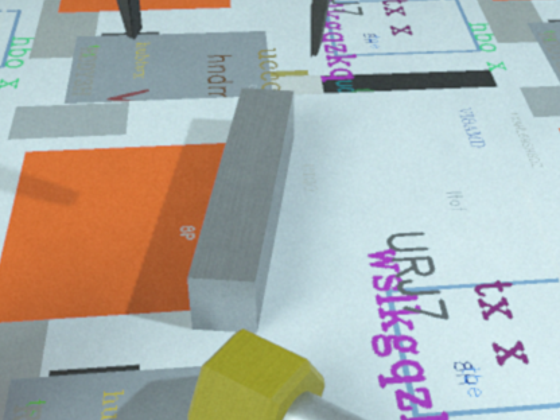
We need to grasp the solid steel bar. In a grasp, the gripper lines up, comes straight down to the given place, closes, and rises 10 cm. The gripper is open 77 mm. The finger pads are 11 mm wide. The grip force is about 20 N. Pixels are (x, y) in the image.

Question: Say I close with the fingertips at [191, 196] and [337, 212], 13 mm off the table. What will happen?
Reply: It's held firmly, and lifts cleanly.
